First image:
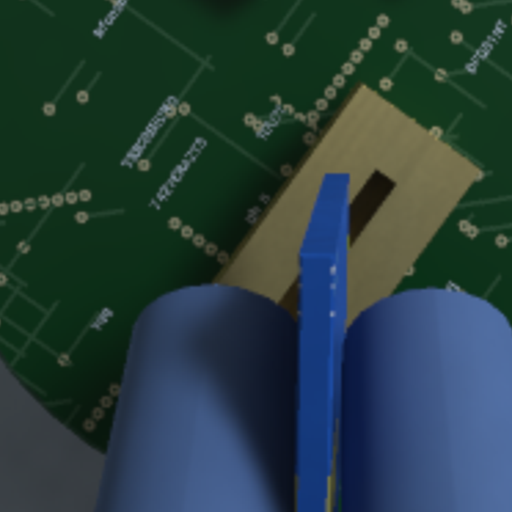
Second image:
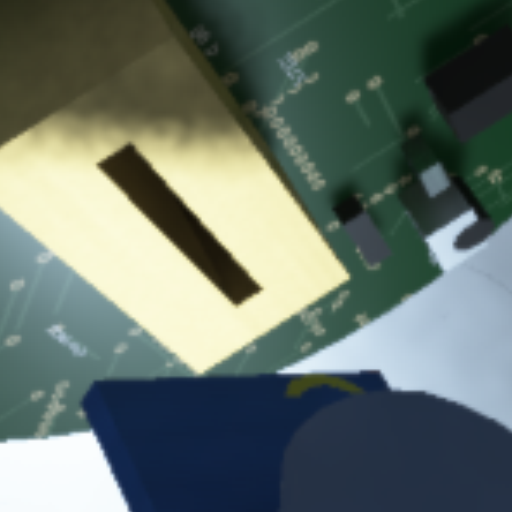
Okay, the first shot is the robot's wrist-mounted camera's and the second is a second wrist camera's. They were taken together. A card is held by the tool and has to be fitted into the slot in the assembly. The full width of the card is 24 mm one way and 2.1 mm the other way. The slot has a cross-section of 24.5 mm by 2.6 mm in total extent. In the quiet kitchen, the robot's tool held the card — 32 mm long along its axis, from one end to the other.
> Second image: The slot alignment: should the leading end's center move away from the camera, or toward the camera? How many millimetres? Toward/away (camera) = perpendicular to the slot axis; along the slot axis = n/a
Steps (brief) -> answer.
The second image: leading end at x=242, y=383, slot at x=189, y=234
The first image: leading end at x=334, y=306, slot at x=314, y=274
Let g be the gap along the axis, d the offset away from the second image's camera, and s the offset to the right in the second image
s ≈ -1.6 mm
In the second image it looks 10.3 mm out along the axis: 0.84 g + 0.55 d + 0.01 s = 10.3
In the first image it looks 2.7 mm out along the axis: 0.21 g - 0.74 d - 0.64 s = 2.7
Solving: g = 11.6 mm, d = 1.0 mm
Answer: 1.0 mm toward
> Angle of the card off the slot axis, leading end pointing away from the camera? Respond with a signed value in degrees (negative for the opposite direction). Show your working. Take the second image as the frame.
Leading end at x=242, y=383
10 mm back along its center line: x=309, y=506
If it were straight, that would be at x=309, y=510
The difference has a component of 2.9 px toward the camera
At about 5.63 px/mm, that's 2.9 / 5.63 = 0.5 mm
Its back end leans asin(0.5 / 10) = 3° that way, so its leading end points away from the camera
Answer: 3
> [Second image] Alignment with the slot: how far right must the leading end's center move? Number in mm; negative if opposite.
1.6
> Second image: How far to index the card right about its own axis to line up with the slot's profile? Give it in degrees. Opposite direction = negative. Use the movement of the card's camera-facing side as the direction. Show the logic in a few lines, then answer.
Across its leading end, its midline runs from x=234, y=393 to x=249, y=372
Matched to the slot, that would run from x=229, y=392 to x=255, y=374
So it's rolled about 35° left
Answer: 35
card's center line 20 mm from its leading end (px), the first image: x=323, y=384
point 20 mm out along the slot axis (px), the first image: x=311, y=327
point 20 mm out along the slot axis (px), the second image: x=317, y=470
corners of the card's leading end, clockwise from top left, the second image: x=93, y=377, x=378, y=368, x=363, y=387, x=78, y=400
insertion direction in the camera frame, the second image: [-0.47, -0.73, 0.50]
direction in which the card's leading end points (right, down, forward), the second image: [-0.47, -0.70, 0.54]
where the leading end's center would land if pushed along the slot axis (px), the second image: x=173, y=253
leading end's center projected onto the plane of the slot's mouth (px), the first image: x=334, y=277
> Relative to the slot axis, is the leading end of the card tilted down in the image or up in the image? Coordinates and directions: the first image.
up
